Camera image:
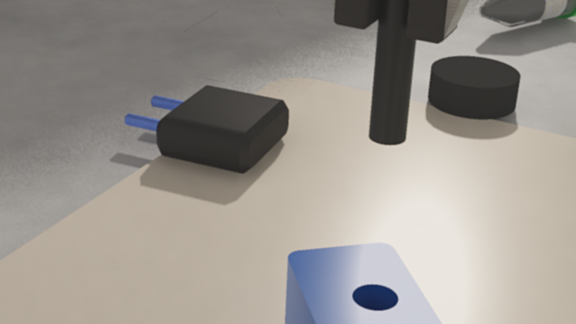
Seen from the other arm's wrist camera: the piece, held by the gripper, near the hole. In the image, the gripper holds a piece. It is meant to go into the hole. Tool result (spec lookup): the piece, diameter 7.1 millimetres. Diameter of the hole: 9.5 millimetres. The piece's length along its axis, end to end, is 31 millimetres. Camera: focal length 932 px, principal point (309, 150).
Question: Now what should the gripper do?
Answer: It's lined up and straight, so slide it straight in.
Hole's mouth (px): (375, 297)
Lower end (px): (387, 137)
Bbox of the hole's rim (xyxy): [352, 284, 398, 311]
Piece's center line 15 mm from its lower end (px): (394, 62)
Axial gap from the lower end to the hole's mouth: 36 mm
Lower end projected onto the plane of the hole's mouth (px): (372, 295)
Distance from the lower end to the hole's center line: 1 mm
